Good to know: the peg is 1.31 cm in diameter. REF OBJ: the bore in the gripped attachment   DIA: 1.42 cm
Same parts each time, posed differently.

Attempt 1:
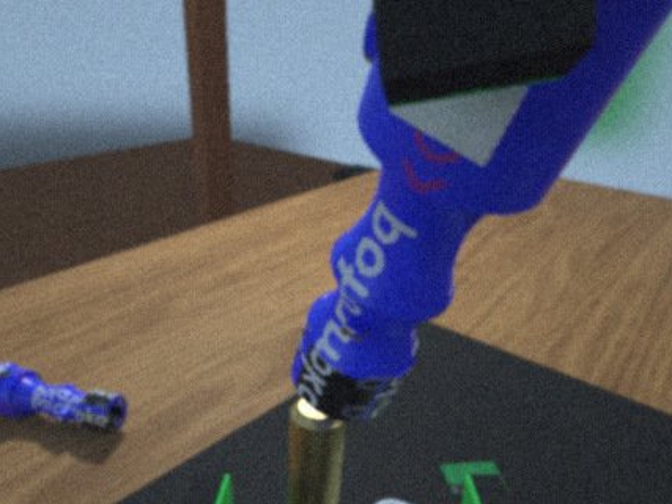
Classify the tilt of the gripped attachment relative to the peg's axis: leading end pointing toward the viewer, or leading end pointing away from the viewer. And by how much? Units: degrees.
Away, 21.8 degrees
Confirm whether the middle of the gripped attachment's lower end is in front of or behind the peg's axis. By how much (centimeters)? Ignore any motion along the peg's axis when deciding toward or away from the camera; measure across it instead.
0.0 cm
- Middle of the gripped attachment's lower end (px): [342, 376]

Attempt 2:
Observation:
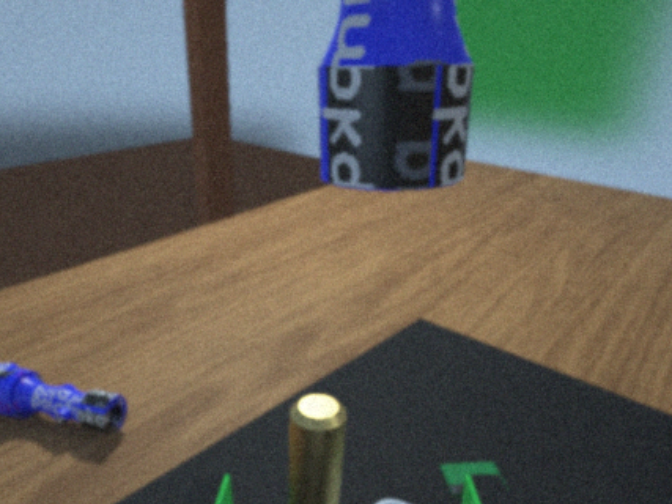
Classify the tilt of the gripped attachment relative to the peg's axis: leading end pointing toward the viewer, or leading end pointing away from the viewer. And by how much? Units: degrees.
Toward, 3.5 degrees
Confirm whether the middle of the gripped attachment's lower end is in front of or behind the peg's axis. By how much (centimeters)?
In front, 0.9 cm
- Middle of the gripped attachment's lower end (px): [391, 177]
